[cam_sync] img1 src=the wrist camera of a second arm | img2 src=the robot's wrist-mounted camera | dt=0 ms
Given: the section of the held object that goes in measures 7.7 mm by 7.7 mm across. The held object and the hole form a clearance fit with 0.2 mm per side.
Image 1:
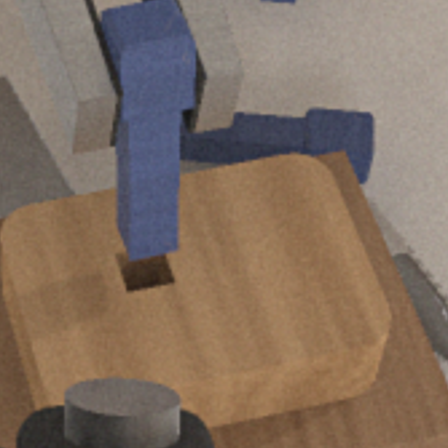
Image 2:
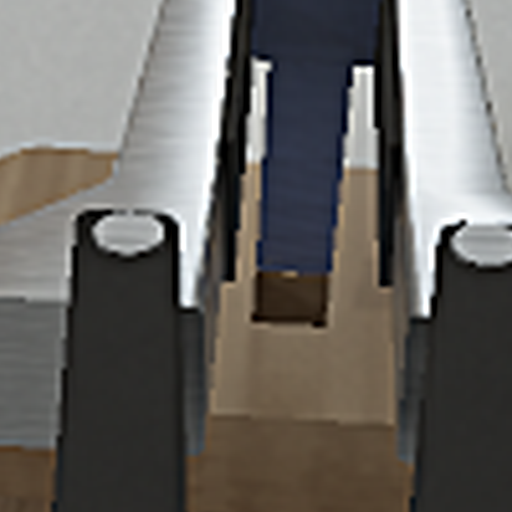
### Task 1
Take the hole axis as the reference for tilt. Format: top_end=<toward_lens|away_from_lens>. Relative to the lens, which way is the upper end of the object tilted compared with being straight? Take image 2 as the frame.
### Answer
top_end=toward_lens
